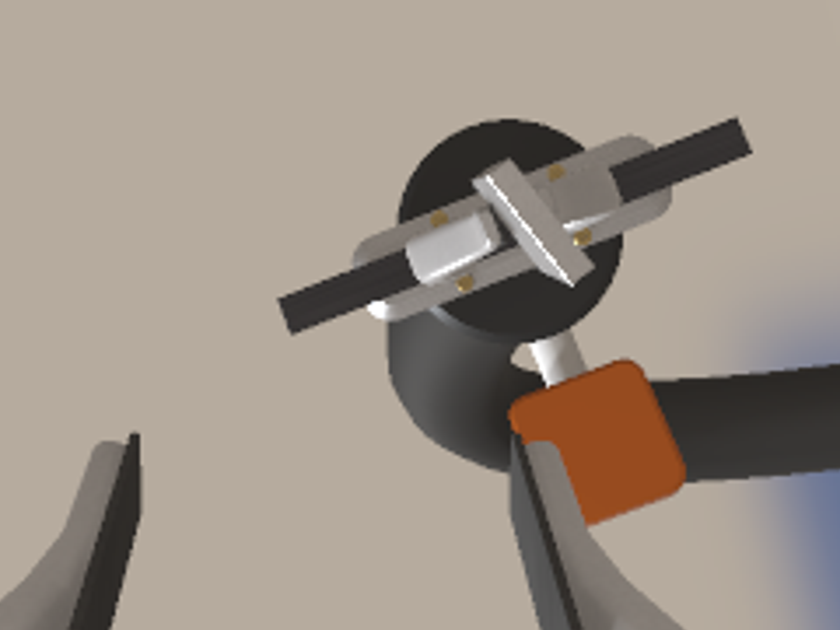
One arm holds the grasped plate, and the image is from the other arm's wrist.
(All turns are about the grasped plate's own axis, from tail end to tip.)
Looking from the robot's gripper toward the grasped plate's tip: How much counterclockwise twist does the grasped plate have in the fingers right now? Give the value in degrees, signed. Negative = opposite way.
-16
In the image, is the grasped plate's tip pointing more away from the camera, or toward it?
toward
